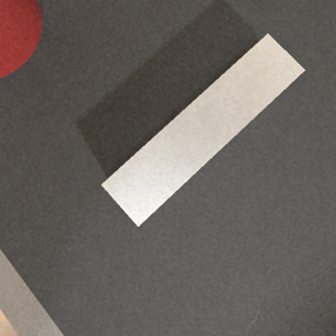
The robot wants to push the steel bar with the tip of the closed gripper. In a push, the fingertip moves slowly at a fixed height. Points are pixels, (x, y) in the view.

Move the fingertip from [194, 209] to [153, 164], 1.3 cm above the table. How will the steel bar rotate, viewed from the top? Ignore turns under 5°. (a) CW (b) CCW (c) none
a
